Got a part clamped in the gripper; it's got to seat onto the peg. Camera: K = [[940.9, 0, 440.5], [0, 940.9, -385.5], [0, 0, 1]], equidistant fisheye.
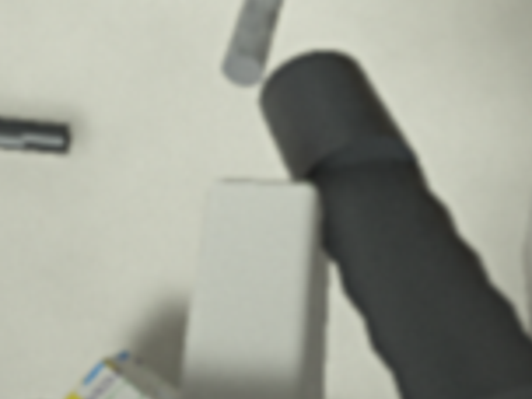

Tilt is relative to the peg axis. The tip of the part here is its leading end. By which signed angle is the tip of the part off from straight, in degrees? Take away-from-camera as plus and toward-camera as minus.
+7°

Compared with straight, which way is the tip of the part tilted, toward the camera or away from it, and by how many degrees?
Away from the camera, 7°

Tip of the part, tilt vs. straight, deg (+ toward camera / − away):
-7°

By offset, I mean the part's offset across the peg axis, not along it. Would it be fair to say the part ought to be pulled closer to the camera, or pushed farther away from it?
pushed

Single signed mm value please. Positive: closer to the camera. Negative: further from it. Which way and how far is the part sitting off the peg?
3.4

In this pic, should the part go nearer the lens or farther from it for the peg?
Farther

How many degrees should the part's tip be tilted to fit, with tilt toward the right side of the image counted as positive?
24°

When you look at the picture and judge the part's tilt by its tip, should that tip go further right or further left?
The tip should go further right.

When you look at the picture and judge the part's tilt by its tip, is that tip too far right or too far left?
The tip is too far left.

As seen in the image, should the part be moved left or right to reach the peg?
Left

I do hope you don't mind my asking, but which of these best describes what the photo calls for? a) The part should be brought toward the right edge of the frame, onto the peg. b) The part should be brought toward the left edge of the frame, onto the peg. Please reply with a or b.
b
